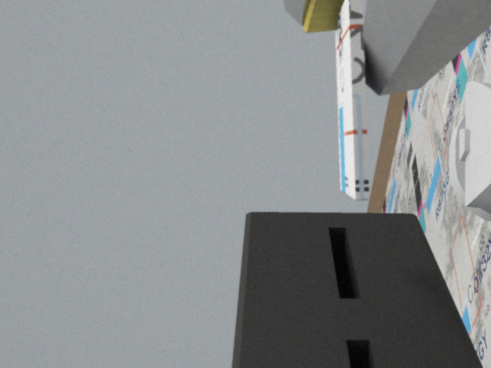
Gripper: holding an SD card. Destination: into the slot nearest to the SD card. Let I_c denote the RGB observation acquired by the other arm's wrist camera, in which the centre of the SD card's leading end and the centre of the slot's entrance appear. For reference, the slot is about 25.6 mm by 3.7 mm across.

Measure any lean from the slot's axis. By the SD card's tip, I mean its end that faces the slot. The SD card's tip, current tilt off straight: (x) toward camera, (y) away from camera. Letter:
x

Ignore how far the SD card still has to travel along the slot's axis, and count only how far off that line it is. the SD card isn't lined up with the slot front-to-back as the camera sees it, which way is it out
forward, toward the camera

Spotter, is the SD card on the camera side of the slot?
Yes

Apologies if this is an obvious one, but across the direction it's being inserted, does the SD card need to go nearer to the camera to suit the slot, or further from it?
further

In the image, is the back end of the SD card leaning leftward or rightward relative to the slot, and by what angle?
Leftward, 5°

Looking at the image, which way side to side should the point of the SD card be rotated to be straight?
Left

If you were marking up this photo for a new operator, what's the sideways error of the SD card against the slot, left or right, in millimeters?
Right, 1 mm

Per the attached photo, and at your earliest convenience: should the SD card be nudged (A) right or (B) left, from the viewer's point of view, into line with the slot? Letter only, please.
B
